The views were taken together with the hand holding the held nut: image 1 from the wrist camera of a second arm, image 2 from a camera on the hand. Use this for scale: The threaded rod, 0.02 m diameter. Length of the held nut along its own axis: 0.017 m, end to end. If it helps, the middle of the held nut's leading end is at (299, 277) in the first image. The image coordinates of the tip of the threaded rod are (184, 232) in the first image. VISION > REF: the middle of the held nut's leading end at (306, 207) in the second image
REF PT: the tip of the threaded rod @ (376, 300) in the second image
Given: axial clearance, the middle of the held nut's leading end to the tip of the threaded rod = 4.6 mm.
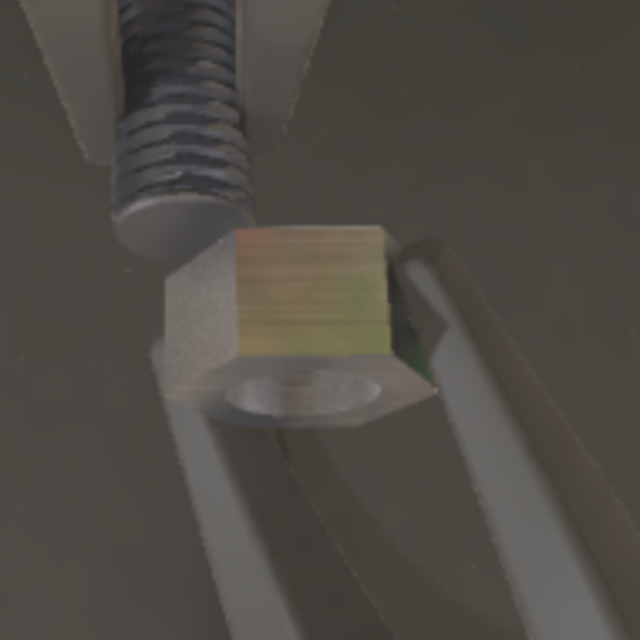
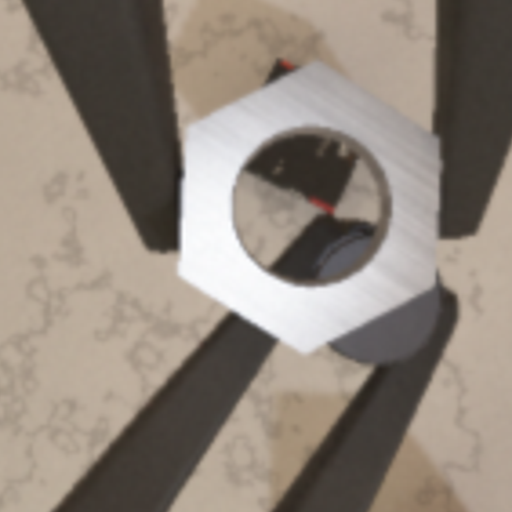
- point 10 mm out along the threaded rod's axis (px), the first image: (186, 300)
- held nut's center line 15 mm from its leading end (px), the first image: (303, 380)
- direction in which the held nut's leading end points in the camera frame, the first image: [0.00, -0.89, 0.46]
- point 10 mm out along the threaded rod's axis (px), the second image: (380, 305)
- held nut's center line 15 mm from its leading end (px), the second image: (310, 206)
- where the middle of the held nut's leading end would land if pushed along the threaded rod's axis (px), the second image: (306, 207)
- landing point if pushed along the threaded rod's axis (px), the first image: (296, 247)
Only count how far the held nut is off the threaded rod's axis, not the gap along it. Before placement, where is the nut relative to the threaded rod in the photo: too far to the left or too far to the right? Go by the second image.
It's too far to the left.
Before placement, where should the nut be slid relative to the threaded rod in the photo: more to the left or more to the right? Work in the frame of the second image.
It should be slid more to the right.
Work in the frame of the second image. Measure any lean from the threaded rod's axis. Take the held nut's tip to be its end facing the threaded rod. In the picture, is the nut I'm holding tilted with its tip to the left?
Yes
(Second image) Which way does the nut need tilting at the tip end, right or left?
Right
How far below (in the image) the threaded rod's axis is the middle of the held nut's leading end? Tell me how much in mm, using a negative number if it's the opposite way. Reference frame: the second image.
-13.3
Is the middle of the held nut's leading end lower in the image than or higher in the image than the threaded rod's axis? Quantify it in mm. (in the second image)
higher, 13.3 mm
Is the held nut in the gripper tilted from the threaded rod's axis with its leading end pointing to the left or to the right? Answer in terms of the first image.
right
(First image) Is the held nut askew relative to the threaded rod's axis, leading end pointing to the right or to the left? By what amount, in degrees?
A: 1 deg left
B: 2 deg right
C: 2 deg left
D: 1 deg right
B
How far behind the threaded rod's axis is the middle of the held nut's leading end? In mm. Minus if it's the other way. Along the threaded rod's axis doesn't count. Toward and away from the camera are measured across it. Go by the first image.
+6.7
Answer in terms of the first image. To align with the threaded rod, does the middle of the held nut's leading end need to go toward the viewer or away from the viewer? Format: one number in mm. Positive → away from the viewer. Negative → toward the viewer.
-6.7
